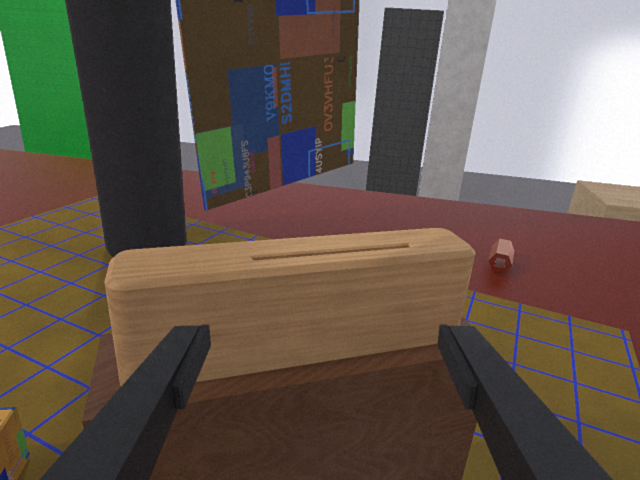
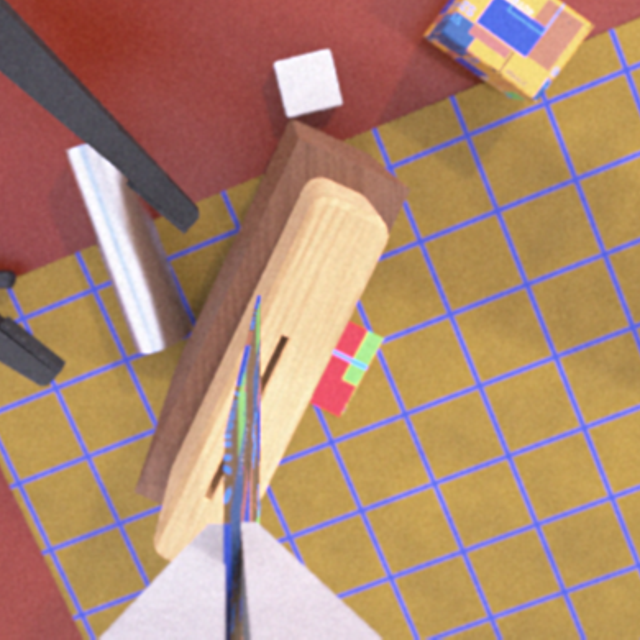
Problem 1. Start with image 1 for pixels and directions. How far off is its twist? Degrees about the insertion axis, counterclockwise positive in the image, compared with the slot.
+25
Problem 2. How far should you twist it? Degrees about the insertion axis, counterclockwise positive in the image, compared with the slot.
-25
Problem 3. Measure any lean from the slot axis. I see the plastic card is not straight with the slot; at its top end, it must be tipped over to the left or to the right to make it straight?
It must be tipped to the right.
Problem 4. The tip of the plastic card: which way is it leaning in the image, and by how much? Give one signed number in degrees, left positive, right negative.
-3°
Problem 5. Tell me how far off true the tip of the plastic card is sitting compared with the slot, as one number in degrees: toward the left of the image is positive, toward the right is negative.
-3°
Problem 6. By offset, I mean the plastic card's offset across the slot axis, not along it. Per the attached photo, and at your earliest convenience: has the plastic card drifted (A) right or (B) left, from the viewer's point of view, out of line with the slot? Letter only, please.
B
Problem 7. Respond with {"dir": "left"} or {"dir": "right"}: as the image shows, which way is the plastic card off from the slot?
{"dir": "left"}
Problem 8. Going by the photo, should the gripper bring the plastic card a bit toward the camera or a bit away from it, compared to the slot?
A bit away from the camera, 8.9 mm.
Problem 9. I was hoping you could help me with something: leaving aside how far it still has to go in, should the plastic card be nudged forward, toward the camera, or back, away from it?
back
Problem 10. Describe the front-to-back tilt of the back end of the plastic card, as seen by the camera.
Leaning toward the camera
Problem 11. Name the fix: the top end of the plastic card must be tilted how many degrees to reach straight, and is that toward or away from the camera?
5 degrees away from the camera
